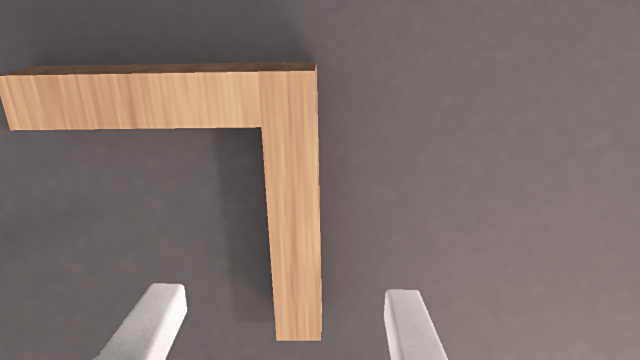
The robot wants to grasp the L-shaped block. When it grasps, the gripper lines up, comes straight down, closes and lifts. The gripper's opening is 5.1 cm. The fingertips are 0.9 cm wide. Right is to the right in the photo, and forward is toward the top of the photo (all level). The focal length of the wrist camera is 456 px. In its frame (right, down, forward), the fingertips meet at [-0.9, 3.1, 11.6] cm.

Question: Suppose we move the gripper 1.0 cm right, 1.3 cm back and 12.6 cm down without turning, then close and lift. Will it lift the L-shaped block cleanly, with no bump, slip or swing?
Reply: No

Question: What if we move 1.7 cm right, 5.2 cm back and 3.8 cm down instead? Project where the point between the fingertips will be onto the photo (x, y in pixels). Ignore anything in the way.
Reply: [342, 352]

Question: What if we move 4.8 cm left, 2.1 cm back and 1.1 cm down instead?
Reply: [130, 334]

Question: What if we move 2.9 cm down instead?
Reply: [293, 241]
